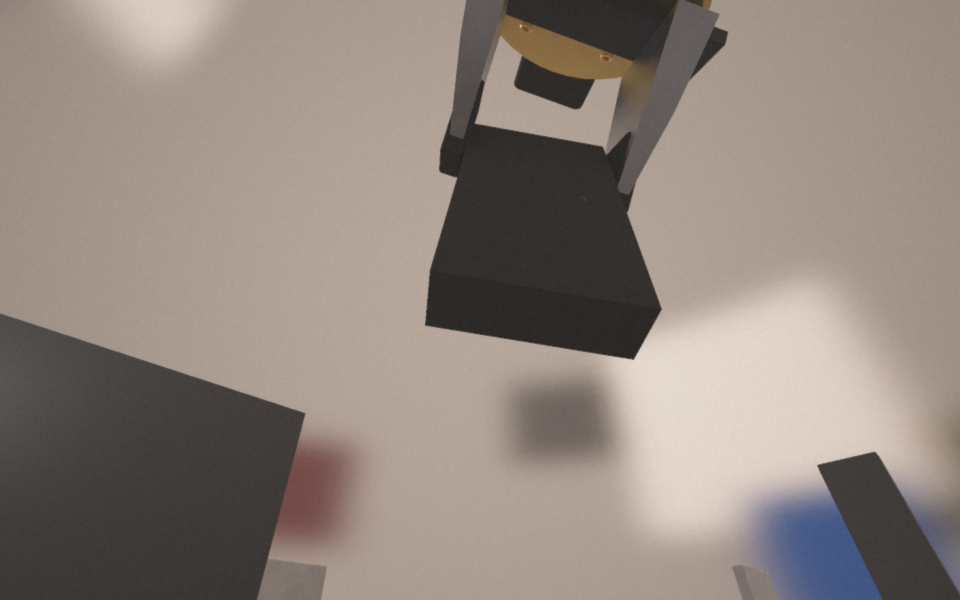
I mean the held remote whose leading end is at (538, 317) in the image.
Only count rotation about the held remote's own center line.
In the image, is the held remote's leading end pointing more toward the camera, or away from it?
toward
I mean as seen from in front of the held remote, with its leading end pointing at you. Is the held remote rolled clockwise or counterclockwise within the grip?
counterclockwise
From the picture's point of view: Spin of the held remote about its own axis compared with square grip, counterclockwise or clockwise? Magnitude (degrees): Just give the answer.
counterclockwise, 8°
